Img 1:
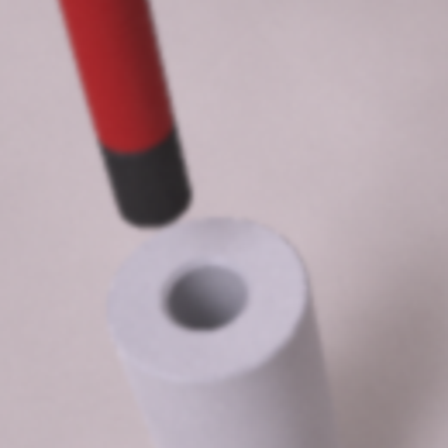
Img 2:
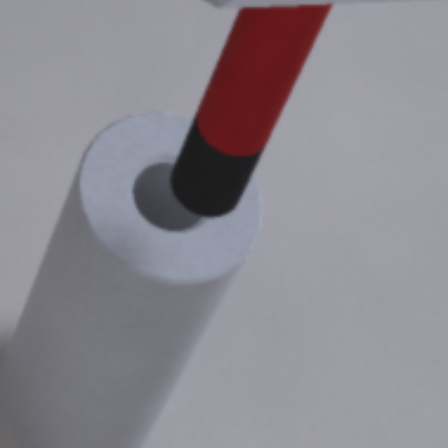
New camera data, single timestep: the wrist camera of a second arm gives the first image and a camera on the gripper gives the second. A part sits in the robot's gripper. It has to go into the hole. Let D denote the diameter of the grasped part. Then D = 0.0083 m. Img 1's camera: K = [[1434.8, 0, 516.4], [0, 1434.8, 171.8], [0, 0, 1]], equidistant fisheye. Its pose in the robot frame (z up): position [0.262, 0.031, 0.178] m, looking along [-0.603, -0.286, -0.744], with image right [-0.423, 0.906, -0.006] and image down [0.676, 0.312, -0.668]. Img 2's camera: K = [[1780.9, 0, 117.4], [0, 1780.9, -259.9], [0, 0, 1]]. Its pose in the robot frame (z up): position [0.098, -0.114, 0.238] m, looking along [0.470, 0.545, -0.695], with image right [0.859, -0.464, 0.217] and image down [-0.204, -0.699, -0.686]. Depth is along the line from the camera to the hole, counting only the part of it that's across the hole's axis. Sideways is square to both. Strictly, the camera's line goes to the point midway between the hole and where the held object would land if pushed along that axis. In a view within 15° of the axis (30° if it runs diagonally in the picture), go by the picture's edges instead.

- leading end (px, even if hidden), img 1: (156, 204)
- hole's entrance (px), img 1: (206, 293)
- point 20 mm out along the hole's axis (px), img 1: (172, 171)
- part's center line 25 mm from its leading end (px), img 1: (112, 34)
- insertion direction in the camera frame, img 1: [0.01, 0.67, 0.74]
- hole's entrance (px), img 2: (171, 193)
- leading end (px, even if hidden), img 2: (203, 189)
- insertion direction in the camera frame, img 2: [-0.22, 0.69, 0.69]
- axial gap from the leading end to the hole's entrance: 10.6 mm
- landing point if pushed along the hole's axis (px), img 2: (181, 236)
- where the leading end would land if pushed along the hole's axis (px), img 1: (174, 266)
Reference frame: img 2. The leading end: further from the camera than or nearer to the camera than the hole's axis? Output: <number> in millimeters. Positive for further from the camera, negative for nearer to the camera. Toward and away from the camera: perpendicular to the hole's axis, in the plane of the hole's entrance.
-4.6
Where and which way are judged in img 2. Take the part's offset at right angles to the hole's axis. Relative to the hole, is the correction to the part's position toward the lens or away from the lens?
Away from the lens
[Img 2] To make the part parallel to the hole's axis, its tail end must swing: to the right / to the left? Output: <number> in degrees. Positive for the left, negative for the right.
-1
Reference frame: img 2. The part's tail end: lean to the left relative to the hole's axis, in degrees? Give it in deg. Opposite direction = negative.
1
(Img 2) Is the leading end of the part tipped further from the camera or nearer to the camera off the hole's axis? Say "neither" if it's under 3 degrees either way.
neither
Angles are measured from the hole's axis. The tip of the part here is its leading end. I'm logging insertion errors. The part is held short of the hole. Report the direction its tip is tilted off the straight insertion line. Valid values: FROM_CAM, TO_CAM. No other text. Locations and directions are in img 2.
TO_CAM
